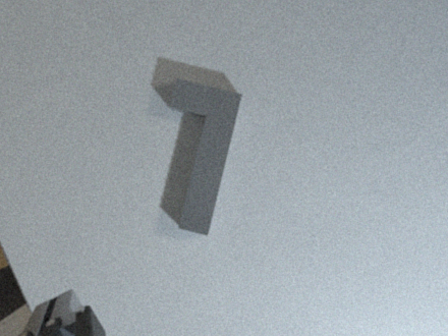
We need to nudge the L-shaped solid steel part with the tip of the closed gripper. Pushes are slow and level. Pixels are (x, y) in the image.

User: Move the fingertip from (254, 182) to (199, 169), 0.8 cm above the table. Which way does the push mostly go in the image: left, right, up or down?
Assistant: left

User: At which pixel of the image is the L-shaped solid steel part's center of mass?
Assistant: (206, 147)

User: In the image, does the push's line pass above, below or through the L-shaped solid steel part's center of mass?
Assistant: Below it

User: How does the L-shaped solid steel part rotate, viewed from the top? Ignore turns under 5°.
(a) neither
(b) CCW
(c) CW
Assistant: c
